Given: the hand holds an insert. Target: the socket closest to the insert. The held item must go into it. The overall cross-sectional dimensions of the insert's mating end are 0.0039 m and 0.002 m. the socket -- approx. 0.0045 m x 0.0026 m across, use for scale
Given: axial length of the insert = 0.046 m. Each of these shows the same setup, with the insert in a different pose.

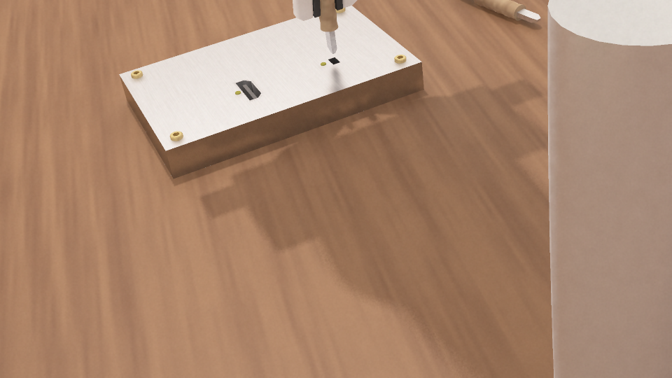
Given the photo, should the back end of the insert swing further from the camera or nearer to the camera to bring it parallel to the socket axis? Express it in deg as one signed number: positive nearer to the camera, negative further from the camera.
0
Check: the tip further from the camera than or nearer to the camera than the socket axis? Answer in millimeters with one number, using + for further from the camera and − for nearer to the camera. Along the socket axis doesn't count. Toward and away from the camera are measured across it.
0
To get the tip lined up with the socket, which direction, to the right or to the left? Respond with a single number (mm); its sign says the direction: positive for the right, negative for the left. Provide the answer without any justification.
0
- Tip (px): [332, 52]
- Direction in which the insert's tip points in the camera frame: [0.12, 0.80, 0.59]
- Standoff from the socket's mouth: 3 mm

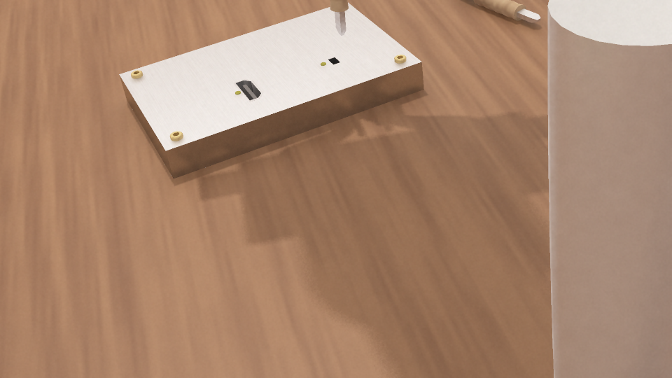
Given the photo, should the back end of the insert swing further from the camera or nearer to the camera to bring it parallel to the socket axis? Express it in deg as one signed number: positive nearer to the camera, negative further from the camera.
1
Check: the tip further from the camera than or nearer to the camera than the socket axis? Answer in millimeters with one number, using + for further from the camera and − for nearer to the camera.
-3
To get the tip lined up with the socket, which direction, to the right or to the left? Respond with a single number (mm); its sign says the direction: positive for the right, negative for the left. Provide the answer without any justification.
-4
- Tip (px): [341, 34]
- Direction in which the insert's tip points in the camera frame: [0.07, 0.82, 0.57]
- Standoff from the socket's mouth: 12 mm

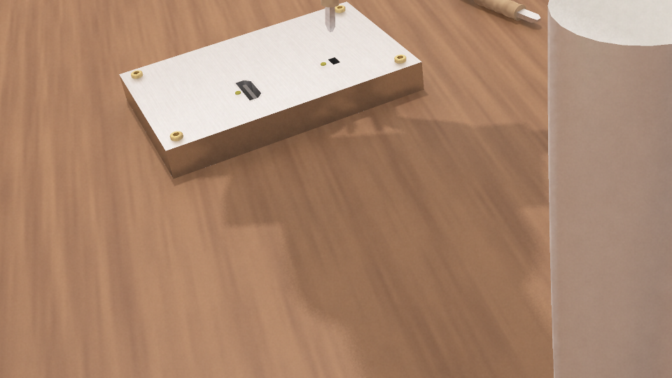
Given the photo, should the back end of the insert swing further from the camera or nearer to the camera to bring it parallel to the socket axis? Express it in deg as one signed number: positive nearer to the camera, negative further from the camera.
4
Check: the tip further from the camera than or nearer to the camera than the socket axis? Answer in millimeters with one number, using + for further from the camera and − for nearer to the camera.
-2
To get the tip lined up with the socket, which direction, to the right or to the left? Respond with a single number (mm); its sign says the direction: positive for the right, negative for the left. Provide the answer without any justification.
0
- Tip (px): [330, 31]
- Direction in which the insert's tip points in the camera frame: [0.00, 0.85, 0.52]
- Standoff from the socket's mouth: 13 mm

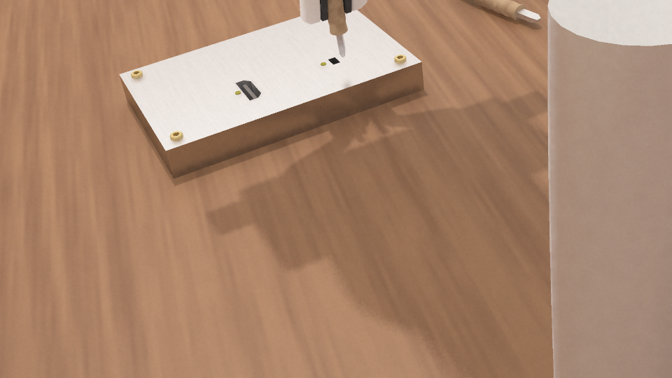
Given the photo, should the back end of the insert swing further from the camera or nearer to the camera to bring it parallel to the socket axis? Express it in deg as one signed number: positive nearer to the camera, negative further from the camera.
-1
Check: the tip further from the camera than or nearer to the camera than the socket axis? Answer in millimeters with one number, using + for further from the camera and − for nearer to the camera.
-8
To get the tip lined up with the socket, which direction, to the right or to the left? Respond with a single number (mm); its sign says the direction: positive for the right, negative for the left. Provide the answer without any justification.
-4
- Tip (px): [343, 55]
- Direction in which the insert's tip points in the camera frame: [0.16, 0.78, 0.60]
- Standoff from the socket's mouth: 5 mm

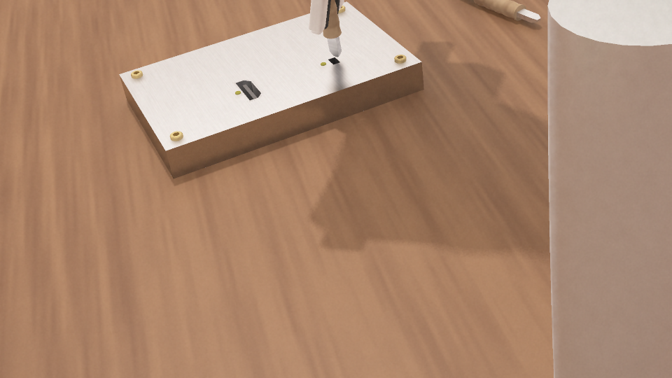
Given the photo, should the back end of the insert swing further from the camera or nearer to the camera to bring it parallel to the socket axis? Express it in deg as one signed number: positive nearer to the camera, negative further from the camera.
-8
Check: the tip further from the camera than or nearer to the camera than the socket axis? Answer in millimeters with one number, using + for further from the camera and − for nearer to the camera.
1
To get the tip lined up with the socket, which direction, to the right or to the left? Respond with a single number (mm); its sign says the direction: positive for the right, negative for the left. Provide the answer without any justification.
-1
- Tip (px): [336, 55]
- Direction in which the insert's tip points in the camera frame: [0.15, 0.70, 0.70]
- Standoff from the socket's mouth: 1 mm
